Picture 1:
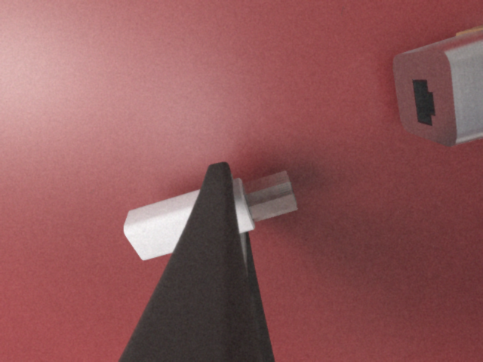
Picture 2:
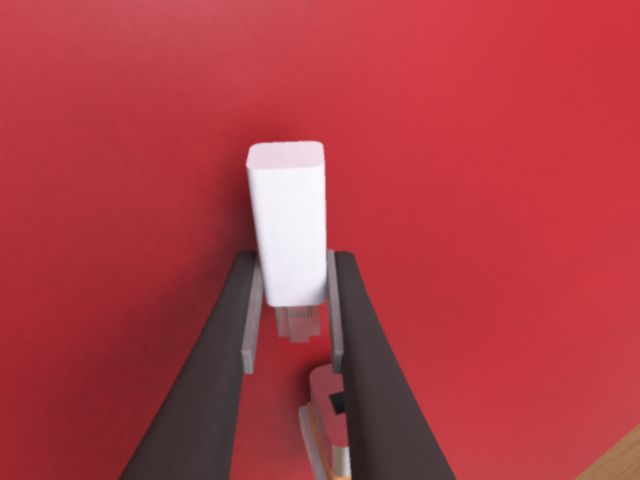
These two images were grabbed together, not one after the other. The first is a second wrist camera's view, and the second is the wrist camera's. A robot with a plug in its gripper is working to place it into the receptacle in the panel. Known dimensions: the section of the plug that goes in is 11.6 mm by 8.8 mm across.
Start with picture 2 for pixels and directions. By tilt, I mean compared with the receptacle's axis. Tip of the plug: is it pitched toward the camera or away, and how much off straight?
Away, 2°
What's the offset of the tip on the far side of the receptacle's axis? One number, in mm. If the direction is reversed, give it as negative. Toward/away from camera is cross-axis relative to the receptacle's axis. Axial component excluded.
-4.3
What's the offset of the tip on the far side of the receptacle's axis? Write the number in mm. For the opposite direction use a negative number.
-4.3
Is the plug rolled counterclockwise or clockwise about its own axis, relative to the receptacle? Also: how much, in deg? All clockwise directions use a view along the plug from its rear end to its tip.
clockwise, 15°
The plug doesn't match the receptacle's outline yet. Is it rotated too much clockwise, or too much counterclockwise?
It's rotated too much clockwise.
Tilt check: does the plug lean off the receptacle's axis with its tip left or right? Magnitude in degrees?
0°
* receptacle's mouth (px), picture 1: (422, 102)
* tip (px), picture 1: (292, 190)
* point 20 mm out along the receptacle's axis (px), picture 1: (354, 122)
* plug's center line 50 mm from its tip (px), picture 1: (148, 231)
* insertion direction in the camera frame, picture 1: [0.96, -0.27, -0.12]
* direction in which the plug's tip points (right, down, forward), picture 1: [0.95, -0.29, -0.08]
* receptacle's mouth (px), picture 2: (349, 400)
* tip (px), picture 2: (299, 327)
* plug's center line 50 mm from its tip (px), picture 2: (287, 172)
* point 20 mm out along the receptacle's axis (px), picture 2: (350, 364)
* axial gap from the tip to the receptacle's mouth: 43.1 mm
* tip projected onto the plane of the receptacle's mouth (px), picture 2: (306, 412)
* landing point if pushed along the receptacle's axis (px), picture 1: (428, 152)
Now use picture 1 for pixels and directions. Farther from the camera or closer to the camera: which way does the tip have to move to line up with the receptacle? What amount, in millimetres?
closer, 4.8 mm
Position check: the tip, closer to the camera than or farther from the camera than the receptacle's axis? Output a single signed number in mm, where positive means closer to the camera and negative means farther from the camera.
-4.8
